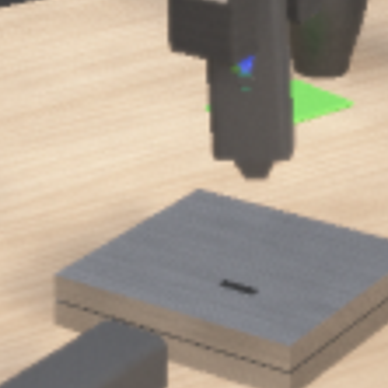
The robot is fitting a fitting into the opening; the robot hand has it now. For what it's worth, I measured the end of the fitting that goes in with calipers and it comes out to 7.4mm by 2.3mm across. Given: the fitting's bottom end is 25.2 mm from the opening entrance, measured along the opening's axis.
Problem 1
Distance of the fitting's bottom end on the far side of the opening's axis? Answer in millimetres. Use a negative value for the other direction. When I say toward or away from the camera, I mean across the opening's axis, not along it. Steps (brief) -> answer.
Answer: Leading end at (256, 178), opening at (238, 287)
Gap along the axis ≈ 25.2 mm
Pushed straight in, it lands at (255, 305)
Its miss has a component of 18.0 px toward the camera
Scale that way ≈ 2.32 px/mm
Offset = 18.0 / 2.32 = 7.8 mm
=> -7.8

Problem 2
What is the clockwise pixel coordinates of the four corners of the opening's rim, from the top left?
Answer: (216, 284), (224, 279), (259, 290), (252, 295)

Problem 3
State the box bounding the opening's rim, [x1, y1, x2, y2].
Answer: [216, 279, 259, 295]

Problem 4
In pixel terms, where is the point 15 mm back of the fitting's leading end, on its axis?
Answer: (250, 101)

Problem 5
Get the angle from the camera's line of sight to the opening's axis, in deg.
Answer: 65°

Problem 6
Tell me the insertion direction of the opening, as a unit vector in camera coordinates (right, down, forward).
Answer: [0.02, 0.98, 0.19]

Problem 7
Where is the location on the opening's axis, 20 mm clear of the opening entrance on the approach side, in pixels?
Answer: (238, 188)

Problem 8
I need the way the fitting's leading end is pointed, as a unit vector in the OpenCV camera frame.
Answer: [0.08, 0.98, 0.19]
